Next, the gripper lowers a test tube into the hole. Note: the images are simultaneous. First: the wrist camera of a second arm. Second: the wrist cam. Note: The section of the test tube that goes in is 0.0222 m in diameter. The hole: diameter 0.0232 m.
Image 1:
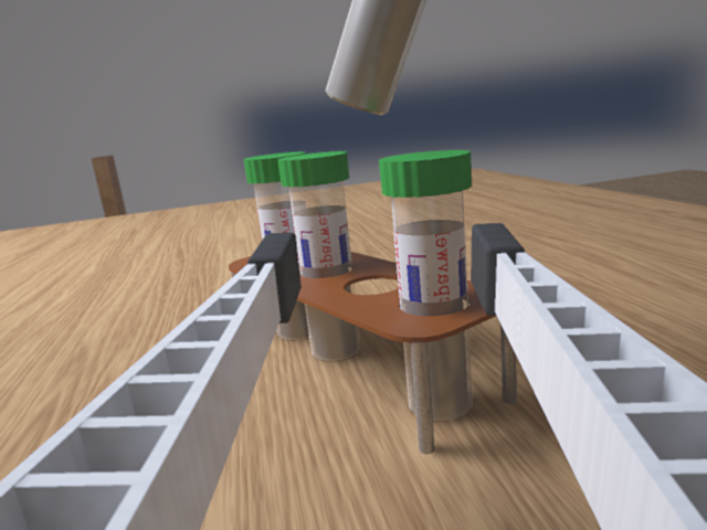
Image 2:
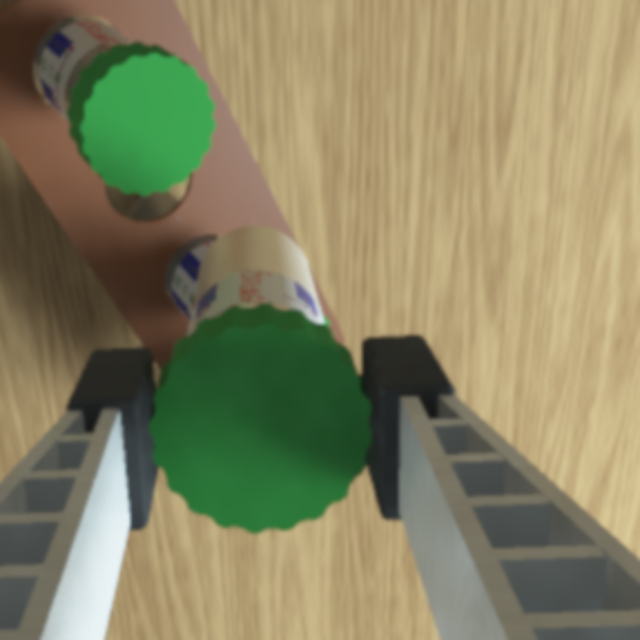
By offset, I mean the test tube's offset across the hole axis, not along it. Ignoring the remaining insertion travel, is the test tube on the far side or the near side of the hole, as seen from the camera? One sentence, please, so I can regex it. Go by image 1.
It is on the near side.

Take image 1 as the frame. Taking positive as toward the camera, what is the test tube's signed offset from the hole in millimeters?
+1.0 mm

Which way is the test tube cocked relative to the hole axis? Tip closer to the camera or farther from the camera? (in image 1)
farther

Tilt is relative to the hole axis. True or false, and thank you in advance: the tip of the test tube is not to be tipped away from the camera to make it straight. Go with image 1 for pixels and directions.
True

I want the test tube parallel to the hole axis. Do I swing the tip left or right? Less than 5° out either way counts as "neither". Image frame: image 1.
right
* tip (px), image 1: (356, 103)
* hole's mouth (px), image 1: (373, 284)
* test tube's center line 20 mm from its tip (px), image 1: (375, 43)
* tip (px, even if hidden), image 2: (254, 280)
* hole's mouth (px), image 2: (148, 179)
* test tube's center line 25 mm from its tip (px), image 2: (255, 310)
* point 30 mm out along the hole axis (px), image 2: (191, 221)
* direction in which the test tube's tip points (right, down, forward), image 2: [0.04, -0.34, 0.94]
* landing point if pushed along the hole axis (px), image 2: (148, 175)
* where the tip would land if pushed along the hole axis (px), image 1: (373, 285)

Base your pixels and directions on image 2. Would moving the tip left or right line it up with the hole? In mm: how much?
0.0 mm
